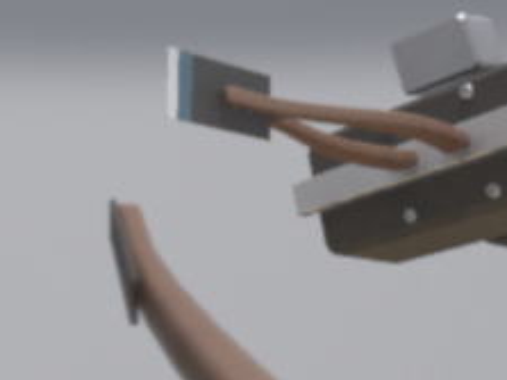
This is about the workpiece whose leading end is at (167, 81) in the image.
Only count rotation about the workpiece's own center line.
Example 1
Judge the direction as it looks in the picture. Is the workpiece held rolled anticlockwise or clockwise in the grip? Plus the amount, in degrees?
clockwise, 12°
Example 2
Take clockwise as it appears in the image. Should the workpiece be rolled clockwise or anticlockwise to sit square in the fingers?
anticlockwise
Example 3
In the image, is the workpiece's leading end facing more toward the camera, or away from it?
toward
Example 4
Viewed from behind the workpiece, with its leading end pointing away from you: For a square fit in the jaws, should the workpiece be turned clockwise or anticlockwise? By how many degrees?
clockwise, 12°
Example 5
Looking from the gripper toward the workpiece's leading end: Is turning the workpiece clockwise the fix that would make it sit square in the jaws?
yes
